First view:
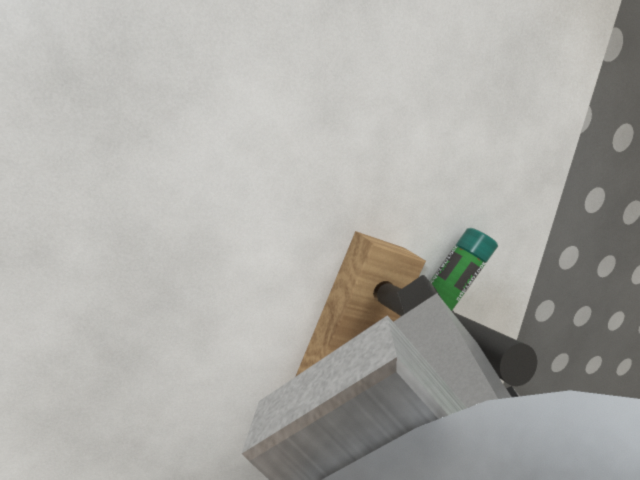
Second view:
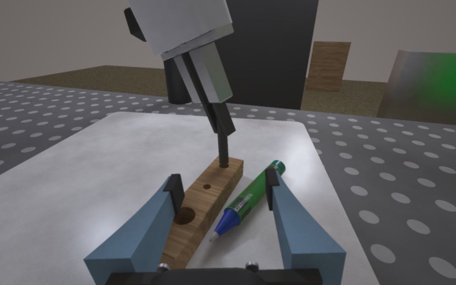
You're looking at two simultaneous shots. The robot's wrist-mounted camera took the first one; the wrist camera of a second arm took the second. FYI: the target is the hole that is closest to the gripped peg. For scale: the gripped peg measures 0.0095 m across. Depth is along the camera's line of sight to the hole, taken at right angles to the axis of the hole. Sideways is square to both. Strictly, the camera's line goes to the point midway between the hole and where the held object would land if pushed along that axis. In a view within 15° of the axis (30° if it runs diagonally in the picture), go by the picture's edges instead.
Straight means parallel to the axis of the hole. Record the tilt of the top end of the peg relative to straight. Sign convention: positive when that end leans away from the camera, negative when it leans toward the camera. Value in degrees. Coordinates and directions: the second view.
14.0°
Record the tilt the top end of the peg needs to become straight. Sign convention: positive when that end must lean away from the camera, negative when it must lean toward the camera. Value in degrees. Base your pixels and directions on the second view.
-14.0°
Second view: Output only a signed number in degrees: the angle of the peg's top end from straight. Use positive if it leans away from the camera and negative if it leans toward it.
14.0
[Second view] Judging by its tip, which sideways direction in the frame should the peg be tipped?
Left
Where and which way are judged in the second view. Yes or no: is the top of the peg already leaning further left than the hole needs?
yes
